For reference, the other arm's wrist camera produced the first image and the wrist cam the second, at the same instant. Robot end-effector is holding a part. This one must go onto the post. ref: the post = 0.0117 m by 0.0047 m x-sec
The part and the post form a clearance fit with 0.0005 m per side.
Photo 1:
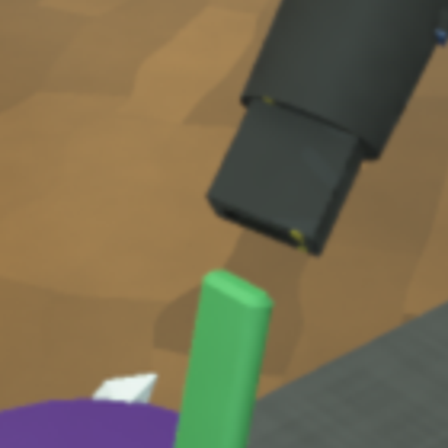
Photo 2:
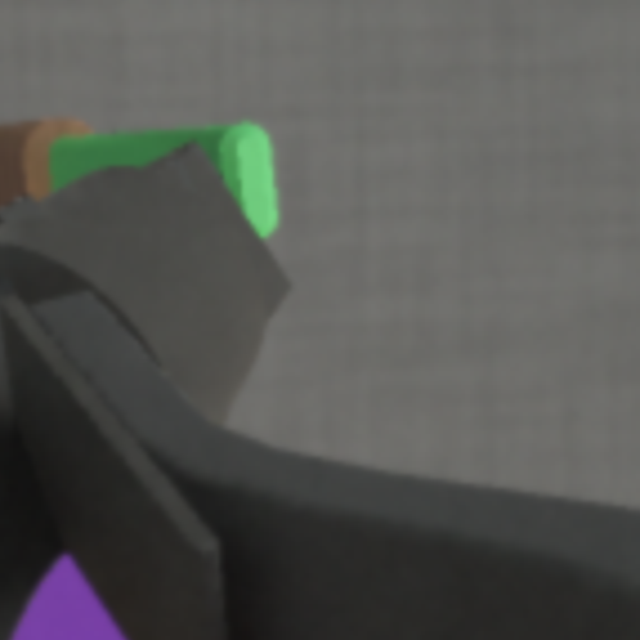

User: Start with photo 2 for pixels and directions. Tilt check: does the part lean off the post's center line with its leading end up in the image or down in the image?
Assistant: Up
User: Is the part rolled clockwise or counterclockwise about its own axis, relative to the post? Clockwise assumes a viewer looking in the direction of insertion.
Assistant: Counterclockwise
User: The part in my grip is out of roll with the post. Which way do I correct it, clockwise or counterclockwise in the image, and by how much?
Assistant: Clockwise, by 26°.
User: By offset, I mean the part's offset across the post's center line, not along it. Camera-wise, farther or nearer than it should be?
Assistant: Nearer
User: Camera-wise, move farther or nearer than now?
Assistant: Farther
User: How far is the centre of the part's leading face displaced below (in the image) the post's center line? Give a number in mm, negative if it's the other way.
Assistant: 5.5
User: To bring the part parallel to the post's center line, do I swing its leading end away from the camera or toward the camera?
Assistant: Toward
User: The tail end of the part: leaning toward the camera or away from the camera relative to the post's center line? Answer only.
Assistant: Toward
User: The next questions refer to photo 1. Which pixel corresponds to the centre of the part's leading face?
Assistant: (262, 228)
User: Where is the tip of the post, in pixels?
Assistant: (239, 282)
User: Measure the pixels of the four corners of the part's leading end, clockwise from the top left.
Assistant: (203, 196), (313, 240), (320, 259), (215, 216)
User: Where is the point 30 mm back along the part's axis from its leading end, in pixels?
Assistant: (347, 45)
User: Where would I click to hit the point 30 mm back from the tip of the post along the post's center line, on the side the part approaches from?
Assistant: (277, 71)
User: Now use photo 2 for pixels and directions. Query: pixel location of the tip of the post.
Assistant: (253, 182)
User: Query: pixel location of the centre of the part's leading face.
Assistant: (197, 236)
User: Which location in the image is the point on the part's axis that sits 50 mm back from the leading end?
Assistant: (38, 400)
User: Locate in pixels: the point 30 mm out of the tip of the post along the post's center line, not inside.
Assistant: (414, 184)
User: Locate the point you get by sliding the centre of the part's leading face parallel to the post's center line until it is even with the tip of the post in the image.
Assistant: (176, 234)
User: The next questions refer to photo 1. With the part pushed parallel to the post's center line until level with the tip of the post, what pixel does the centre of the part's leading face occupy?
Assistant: (256, 262)
